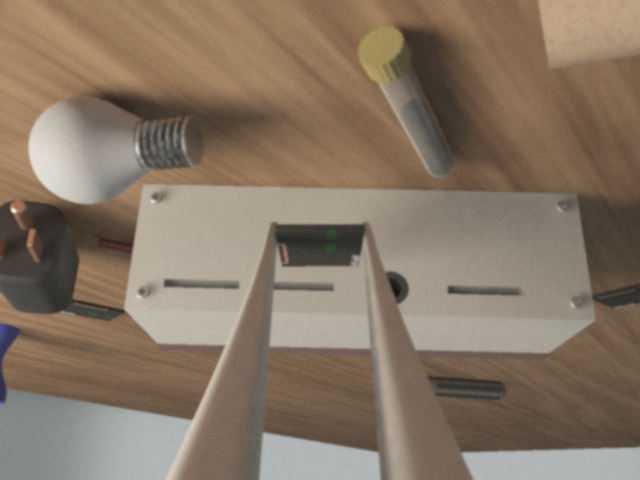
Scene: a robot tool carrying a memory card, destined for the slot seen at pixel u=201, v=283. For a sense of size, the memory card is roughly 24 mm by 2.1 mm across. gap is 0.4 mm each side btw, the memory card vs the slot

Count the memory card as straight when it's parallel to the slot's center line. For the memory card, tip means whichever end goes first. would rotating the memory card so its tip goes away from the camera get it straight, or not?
no
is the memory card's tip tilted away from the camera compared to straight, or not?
yes
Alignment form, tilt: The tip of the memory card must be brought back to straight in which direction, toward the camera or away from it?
The tip must be brought back 3° toward the camera.
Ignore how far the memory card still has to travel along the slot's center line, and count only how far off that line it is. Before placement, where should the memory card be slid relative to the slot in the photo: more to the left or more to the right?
It should be slid more to the left.
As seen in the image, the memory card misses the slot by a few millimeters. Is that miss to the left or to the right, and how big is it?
To the right, 38.2 mm
